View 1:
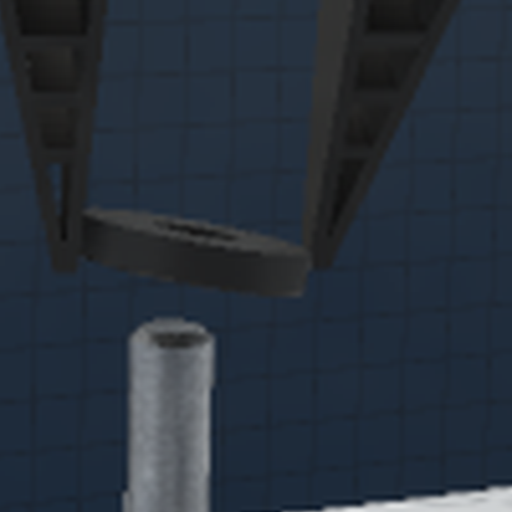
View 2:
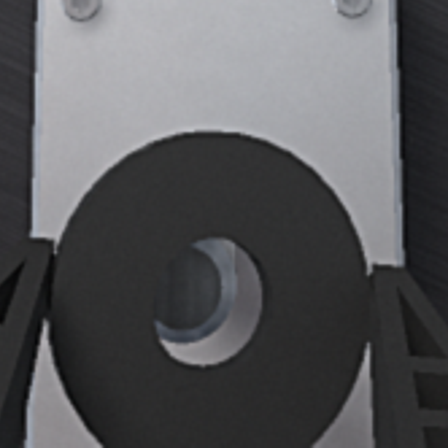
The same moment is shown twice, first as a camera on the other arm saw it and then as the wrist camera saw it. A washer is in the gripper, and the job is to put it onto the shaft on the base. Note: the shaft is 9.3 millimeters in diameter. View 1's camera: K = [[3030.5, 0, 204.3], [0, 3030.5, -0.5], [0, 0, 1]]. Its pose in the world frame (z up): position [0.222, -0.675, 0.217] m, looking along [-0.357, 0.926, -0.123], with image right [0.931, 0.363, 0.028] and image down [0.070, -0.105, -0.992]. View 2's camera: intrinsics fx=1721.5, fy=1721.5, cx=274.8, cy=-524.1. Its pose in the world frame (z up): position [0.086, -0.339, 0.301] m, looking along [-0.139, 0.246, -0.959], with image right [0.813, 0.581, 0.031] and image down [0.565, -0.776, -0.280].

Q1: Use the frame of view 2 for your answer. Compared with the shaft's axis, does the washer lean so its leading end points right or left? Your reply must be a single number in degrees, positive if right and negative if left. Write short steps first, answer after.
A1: Leading end at (204, 299)
10 mm back along its center line: (225, 311)
If it were straight, that would be at (203, 322)
The difference has a component of 22.5 px right
At about 12.82 px/mm, that's 22.5 / 12.82 = 1.8 mm
Its tail end leans asin(1.8 / 10) = 10° that way, so its leading end points left
Final answer: -10
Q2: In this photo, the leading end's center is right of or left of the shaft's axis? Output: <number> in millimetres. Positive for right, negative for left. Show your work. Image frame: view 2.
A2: Leading end at (204, 299), shaft at (182, 288)
Gap along the axis ≈ 6.1 mm
Pushed straight on, it lands at (204, 286)
Its miss has a component of 21.7 px right
Scale that way ≈ 11.52 px/mm
Offset = 21.7 / 11.52 = 1.9 mm
Final answer: +1.9
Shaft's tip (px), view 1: (171, 327)
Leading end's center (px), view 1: (189, 273)
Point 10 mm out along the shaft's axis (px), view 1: (174, 240)
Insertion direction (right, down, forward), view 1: [-0.03, 0.99, 0.12]
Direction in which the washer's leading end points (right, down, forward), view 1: [-0.18, 0.98, 0.01]
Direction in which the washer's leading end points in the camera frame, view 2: [-0.21, 0.34, 0.92]
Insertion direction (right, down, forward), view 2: [-0.03, 0.28, 0.96]
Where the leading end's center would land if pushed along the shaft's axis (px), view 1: (187, 326)
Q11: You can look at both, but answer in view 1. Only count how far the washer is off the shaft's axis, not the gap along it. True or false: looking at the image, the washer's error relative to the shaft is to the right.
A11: True
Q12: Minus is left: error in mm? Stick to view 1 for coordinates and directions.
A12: 1.8 mm
